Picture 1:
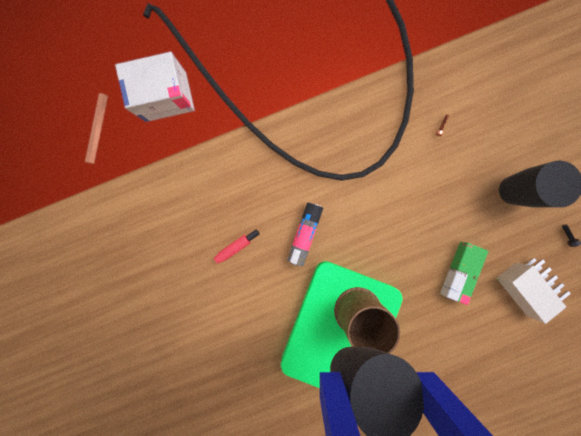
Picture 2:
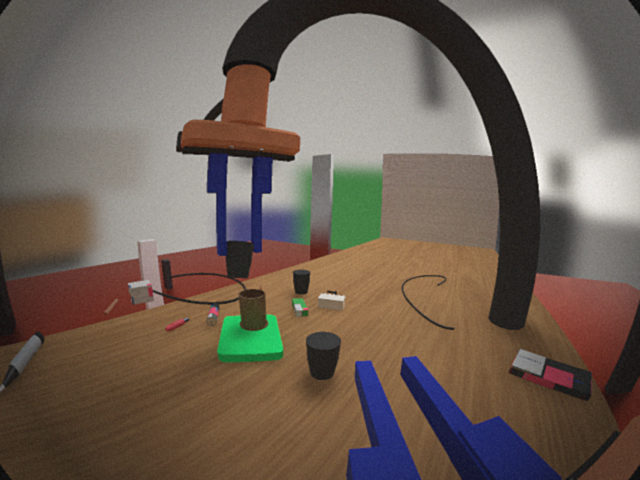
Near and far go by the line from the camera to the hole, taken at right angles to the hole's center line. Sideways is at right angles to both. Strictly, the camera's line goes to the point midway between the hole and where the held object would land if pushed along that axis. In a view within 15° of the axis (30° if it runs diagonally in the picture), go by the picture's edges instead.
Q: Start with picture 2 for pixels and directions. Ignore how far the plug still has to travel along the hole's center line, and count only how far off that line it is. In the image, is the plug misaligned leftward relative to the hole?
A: Yes

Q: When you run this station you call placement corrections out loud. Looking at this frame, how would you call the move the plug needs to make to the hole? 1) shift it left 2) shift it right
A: 2

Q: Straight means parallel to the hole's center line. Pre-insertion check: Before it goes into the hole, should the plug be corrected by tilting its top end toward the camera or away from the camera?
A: Its top end should be tilted 16° toward the camera.

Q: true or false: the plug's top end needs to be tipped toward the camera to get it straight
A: true

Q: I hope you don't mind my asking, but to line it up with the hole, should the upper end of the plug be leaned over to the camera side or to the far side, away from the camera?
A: Camera side

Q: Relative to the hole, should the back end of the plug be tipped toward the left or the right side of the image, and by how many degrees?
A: Toward the left side, 5 degrees

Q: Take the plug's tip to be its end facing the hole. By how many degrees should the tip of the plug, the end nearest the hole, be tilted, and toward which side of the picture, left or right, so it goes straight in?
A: 5° to the right

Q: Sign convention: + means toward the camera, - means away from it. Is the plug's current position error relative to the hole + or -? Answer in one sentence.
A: The error is +.

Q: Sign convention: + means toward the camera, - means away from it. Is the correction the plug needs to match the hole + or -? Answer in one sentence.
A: The correction is -.
